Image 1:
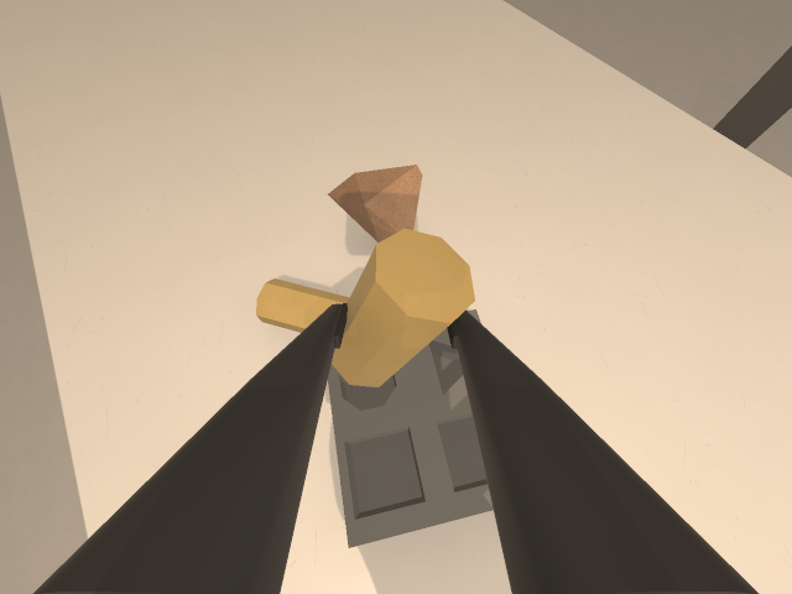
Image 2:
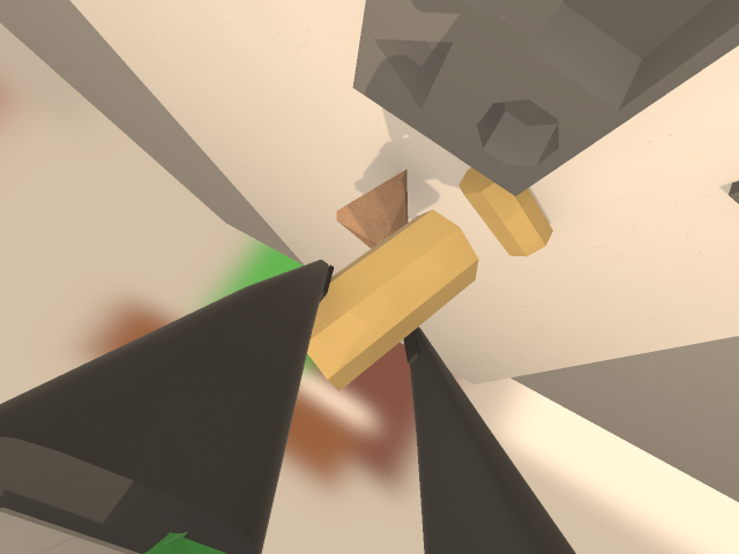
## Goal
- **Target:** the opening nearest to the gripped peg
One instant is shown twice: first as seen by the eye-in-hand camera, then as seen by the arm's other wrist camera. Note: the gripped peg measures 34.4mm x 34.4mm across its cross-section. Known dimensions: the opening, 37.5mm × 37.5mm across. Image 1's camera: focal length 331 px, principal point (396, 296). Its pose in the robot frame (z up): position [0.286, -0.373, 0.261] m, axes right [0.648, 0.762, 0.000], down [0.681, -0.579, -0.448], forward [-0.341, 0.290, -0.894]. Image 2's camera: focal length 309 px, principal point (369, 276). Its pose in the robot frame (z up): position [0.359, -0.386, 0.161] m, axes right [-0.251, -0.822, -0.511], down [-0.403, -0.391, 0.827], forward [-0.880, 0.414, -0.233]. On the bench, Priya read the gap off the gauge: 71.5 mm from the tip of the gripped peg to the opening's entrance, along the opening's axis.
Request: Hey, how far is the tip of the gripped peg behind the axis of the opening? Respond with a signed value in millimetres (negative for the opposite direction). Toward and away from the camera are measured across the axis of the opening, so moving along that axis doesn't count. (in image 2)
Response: -3.5

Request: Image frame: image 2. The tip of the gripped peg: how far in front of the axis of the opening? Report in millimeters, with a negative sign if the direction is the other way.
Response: 3.5

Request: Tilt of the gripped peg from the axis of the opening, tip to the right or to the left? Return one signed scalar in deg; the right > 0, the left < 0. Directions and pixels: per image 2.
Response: 21

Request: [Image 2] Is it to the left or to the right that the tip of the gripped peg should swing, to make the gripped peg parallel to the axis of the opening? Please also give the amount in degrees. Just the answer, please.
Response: left, 21°

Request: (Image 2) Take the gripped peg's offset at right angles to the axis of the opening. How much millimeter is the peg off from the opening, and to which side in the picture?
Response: 3.3 mm to the left

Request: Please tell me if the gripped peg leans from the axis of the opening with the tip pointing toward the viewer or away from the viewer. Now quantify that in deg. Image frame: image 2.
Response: away, 5°

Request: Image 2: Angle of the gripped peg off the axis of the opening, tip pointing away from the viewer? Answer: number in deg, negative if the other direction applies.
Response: 5
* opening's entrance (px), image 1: (367, 380)
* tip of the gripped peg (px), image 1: (365, 351)
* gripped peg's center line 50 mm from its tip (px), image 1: (403, 303)
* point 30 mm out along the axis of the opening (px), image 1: (363, 369)
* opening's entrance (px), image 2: (516, 136)
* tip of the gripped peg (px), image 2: (445, 247)
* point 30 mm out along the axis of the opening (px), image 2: (490, 182)
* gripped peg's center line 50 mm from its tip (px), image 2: (352, 317)
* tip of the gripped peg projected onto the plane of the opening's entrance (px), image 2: (512, 128)
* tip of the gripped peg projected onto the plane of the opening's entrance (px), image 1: (374, 382)

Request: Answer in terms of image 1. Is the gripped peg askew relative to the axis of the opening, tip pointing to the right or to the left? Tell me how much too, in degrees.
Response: left, 21°

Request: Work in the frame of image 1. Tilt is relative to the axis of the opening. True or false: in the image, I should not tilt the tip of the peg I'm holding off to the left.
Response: True

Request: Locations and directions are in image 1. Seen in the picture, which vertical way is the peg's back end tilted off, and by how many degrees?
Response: Up, 5°
